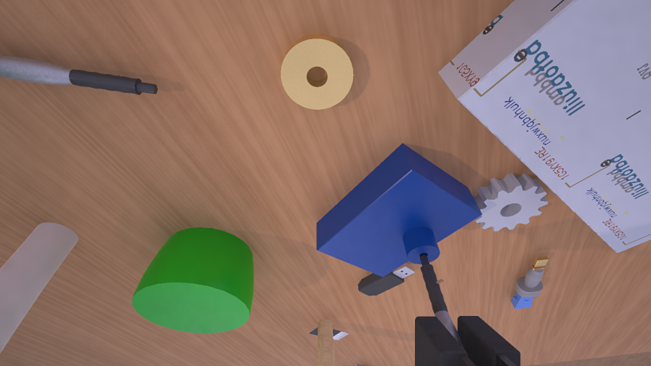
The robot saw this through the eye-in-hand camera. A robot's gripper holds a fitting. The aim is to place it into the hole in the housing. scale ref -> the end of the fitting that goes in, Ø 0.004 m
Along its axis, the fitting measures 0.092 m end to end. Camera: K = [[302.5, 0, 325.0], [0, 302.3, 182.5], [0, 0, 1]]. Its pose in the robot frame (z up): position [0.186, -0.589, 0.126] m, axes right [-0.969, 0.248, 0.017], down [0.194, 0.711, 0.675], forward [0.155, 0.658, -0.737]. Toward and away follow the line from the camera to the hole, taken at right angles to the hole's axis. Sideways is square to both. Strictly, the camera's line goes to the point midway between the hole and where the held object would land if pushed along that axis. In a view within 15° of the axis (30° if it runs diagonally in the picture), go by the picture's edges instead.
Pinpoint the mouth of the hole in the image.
[423, 255]

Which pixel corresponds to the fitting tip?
[423, 257]

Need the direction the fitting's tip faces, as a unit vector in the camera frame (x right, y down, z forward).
[-0.02, -0.64, 0.77]

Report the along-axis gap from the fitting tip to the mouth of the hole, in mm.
0.7

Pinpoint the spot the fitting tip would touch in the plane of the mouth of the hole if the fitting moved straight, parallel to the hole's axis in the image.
[423, 256]

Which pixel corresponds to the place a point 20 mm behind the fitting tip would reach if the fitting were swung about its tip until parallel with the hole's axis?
[434, 292]

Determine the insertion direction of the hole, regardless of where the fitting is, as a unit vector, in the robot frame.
[0.00, 0.00, -1.00]

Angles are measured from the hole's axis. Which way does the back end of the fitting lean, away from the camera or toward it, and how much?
Toward the camera, 2 degrees.

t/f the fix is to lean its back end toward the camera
false

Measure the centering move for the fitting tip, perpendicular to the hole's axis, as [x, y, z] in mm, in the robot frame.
[-0.3, -1.0, 0.0]

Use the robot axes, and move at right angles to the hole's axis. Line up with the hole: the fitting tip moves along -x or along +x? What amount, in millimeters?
0.3 mm -x
